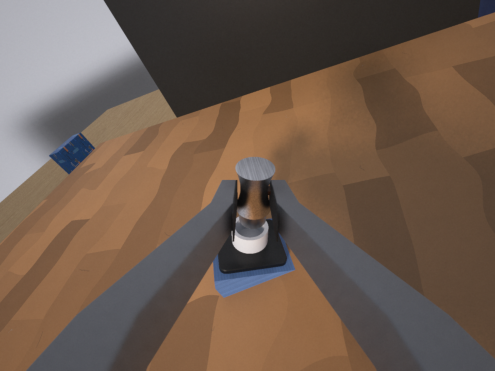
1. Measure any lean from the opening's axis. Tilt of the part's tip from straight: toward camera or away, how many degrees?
Away, 4°

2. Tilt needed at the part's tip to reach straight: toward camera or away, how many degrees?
Toward, 4°

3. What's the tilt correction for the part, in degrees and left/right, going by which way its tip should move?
2° right

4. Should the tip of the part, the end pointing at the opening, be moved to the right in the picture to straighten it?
Yes

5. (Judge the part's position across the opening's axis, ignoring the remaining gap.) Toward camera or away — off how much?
1.7 mm toward the camera.

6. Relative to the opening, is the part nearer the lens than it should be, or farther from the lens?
Nearer

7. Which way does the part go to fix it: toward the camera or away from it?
Away from the camera, 1.7 mm.

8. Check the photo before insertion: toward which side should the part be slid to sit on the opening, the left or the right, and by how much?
The left, 1.4 mm

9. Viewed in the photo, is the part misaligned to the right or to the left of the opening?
Right

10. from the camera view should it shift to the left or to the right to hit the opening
to the left
